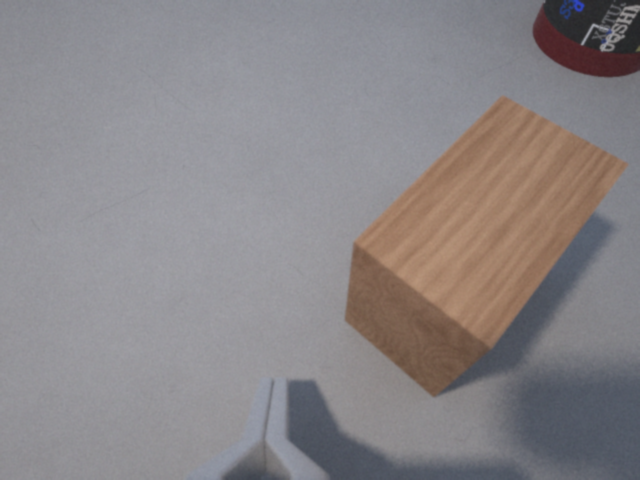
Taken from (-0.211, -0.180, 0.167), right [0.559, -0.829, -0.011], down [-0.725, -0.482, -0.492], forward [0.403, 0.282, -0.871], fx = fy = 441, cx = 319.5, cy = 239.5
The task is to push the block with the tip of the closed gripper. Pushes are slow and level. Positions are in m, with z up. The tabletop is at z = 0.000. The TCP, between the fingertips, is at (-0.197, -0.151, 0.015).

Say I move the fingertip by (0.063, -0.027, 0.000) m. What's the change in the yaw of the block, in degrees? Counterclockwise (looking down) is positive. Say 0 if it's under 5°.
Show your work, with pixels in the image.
The push goes from (274, 394) to (433, 289).
In the image, it goes mostly right.
The center of mass is at (466, 253). Projected to the push's height, it's at (454, 273).
The push's line passes through the center of mass.
Pushing right, through the center of mass, slides it with almost no turn.
Answer: 0

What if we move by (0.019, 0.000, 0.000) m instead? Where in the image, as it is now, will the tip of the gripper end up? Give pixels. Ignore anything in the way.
(308, 345)

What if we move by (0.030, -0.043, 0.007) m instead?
(436, 387)
